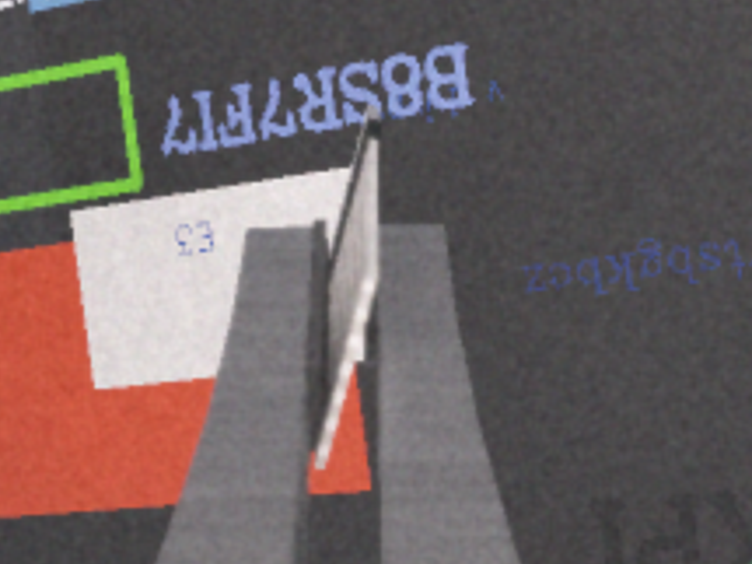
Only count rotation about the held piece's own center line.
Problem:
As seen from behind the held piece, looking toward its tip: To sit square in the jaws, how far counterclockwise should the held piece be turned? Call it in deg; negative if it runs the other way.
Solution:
16
